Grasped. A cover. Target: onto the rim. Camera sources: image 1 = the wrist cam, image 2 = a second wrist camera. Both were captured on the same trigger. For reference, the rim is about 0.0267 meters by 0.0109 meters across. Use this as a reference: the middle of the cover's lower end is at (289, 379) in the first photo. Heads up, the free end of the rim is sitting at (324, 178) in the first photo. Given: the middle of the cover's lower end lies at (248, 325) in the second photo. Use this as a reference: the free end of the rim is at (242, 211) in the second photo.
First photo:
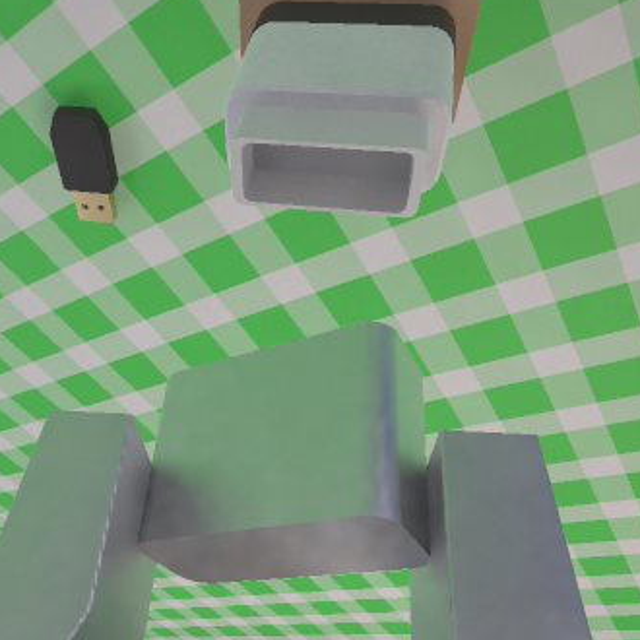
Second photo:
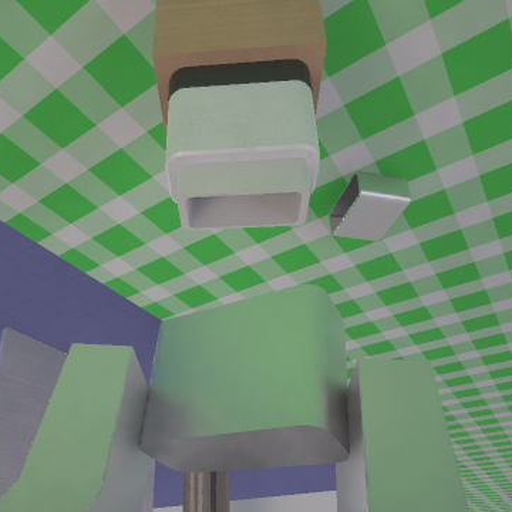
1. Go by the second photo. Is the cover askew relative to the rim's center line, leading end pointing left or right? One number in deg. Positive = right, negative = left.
5
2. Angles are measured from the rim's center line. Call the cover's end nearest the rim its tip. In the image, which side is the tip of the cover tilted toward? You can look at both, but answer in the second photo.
Right
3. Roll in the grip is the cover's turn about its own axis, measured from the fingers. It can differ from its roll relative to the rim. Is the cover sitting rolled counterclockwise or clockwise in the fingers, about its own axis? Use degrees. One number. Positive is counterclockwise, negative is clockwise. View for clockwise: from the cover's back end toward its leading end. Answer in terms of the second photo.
26
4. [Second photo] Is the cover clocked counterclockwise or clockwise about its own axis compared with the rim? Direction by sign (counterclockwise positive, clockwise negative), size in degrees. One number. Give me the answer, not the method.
27
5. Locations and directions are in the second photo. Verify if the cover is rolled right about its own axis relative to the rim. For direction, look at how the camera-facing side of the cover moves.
No
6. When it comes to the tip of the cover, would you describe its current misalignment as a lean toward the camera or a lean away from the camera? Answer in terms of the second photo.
Away
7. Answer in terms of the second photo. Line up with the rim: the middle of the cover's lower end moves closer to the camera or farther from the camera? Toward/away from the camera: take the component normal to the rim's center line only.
Farther
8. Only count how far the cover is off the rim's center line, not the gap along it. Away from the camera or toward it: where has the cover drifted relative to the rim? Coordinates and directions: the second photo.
Toward it
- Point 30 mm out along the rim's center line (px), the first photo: (291, 332)
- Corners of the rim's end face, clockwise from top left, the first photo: (229, 137), (430, 149), (416, 218), (233, 204)
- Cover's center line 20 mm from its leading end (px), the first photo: (277, 533)
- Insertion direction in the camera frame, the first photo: [0.22, -0.78, 0.58]
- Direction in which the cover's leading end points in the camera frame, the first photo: [0.12, -0.85, 0.52]
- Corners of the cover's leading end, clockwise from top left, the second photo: (153, 322), (319, 278), (349, 328), (195, 360)
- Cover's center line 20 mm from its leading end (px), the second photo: (239, 437)
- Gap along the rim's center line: 31.0 mm
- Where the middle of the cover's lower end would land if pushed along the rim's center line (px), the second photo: (242, 186)
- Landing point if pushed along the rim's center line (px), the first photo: (321, 221)
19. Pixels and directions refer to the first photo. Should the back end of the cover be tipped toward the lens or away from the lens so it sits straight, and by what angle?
Toward the lens, 5°
